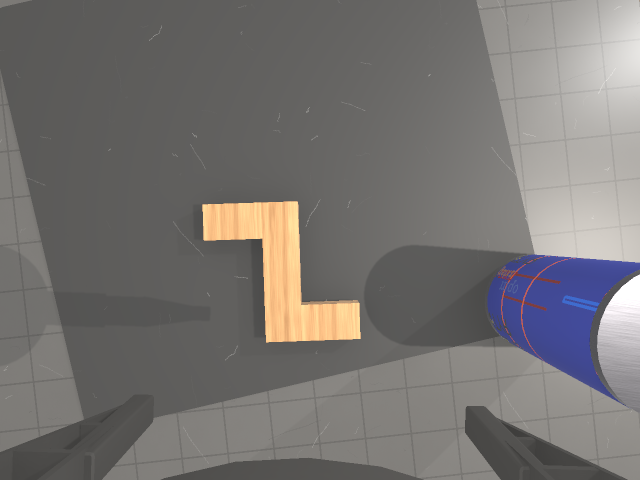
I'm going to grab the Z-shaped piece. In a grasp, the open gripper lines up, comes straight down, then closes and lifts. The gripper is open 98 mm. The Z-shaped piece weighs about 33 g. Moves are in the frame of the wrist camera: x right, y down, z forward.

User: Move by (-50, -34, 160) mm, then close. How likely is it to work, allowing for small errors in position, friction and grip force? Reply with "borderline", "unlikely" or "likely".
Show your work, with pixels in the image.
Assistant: Open fingertips: (169, 268) and (313, 273)
Their height above the table: 7 mm
Way in: clear.
The fingers overlap it by 6 mm from their tips.
Width at the pads: 23 mm
Once gripped, the pads press on it head-on.
Weight: about 33 g
Center of mass: (282, 271), 1 mm horizontally from the middle of where it's gripped
The pads can hold that.
Answer: likely
